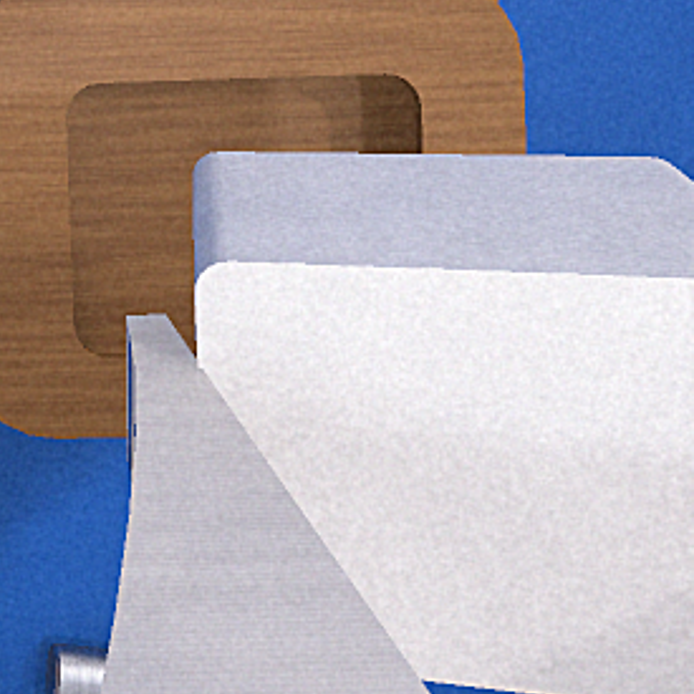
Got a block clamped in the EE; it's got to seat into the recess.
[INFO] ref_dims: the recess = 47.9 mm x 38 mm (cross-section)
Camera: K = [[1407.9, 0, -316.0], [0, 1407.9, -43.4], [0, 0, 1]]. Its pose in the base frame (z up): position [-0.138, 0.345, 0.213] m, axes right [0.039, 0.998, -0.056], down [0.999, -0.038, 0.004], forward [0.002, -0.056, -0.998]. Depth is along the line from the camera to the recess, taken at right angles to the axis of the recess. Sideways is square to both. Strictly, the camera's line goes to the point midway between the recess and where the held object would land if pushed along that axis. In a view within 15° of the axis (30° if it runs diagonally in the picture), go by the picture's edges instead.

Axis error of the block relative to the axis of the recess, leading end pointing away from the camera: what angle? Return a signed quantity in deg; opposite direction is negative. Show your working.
Leading end at (427, 317)
30 mm back along its center line: (486, 449)
If it were straight, that would be at (604, 415)
The difference has a component of 73.5 px toward the camera
At about 12.82 px/mm, that's 73.5 / 12.82 = 5.7 mm
Its tail end leans asin(5.7 / 30) = 11° that way, so its leading end points away from the camera
=> 11

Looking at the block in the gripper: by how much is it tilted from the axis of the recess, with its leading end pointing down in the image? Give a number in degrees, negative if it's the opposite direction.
-14

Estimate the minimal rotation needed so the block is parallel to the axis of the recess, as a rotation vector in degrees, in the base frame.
[-17, -6, 0]

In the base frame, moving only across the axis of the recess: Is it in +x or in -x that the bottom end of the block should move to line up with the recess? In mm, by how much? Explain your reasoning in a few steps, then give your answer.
Move down in the image ≈ -0.1 mm, along [0.86, -0.52, 0.00]
Move away from the camera ≈ -1.0 mm, along [0.52, 0.86, 0.00]
x: -0.1 × 0.86 + -1.0 × 0.52 = -0.6 mm
=> -x, 0.6 mm

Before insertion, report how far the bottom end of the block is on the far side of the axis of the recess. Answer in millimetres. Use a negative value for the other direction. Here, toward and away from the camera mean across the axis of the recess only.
1.0

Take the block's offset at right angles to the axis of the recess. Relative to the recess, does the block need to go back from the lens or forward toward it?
Forward toward the lens, 1.0 mm.

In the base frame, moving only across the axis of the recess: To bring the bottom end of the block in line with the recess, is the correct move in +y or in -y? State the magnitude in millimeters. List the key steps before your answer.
Move down in the image ≈ -0.1 mm, along [0.86, -0.52, 0.00]
Move away from the camera ≈ -1.0 mm, along [0.52, 0.86, 0.00]
y: -0.1 × -0.52 + -1.0 × 0.86 = -0.8 mm
=> -y, 0.8 mm

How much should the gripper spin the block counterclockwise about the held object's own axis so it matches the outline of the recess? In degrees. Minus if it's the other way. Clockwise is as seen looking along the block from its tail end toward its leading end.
-1

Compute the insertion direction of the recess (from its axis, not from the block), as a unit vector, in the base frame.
[0.00, 0.00, -1.00]

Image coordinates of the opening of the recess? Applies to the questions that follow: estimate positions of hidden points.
(246, 216)

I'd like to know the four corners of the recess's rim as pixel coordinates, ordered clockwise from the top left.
(64, 84), (420, 72), (430, 350), (75, 358)

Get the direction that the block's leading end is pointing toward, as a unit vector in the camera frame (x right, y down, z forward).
[0.33, -0.12, 0.94]

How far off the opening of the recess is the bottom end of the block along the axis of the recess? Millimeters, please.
51.1 mm

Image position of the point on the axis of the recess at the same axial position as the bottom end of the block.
(419, 311)

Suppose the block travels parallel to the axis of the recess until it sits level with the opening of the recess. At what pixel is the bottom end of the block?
(252, 221)
